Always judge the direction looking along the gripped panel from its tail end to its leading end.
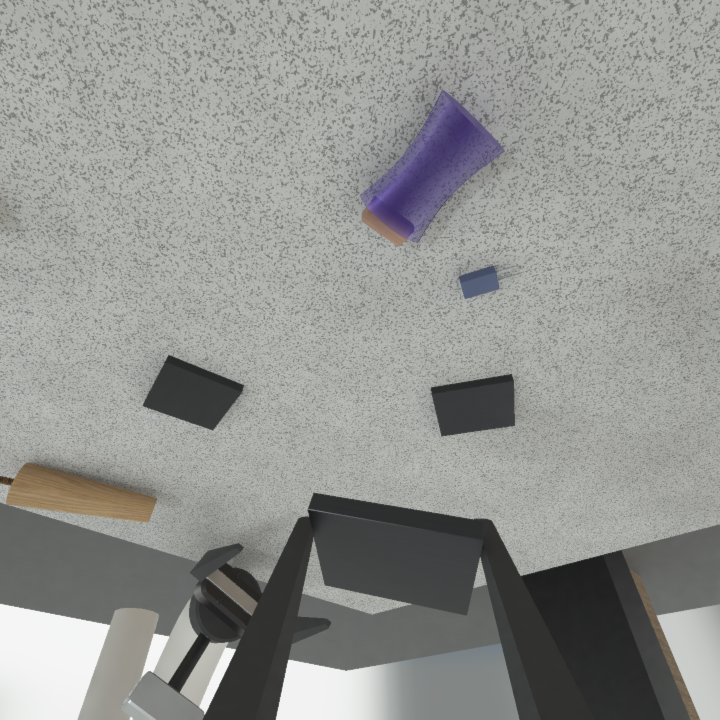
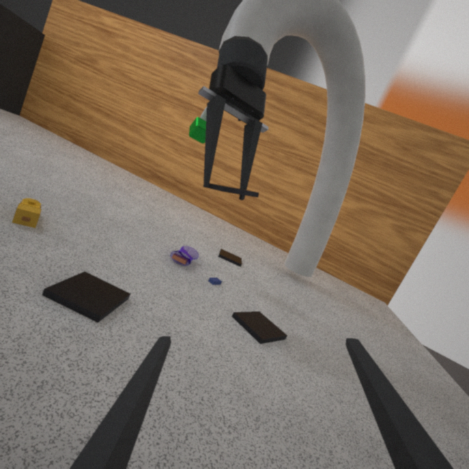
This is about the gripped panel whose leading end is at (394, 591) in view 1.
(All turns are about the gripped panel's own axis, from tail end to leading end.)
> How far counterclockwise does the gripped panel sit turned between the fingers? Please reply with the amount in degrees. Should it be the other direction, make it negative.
-10

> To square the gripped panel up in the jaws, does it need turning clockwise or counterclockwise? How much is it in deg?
counterclockwise, 10 degrees
